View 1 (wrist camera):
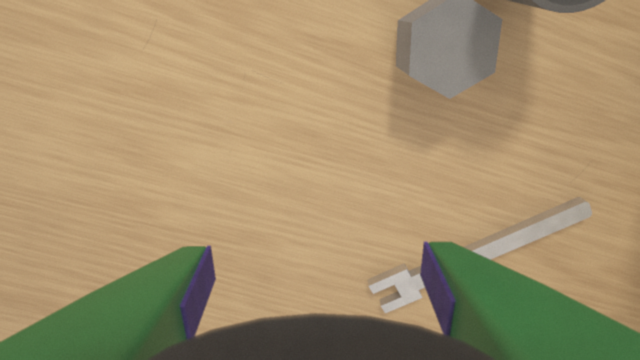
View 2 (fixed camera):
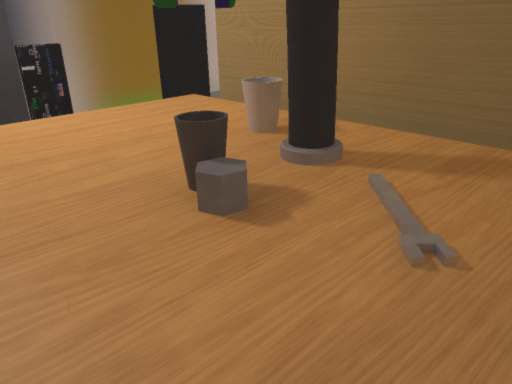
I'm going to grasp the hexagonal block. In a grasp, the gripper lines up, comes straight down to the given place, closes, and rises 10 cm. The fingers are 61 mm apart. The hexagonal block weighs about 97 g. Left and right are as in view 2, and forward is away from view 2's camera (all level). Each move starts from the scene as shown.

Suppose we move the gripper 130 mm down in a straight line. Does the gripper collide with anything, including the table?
No.

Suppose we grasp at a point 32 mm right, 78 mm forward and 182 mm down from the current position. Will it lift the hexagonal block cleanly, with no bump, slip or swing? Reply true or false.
false

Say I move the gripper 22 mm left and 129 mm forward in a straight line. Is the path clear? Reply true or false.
true

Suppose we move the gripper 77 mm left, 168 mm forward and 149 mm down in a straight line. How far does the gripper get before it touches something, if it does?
About 185 mm

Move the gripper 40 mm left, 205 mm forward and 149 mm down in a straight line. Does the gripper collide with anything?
Yes.

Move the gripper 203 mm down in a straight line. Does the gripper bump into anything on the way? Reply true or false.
true
